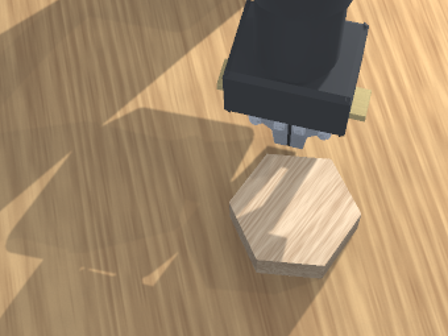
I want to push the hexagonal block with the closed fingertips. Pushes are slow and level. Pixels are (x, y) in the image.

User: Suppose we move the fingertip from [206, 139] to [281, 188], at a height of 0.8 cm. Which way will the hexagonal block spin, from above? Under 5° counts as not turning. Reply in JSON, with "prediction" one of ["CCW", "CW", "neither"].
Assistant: {"prediction": "CW"}
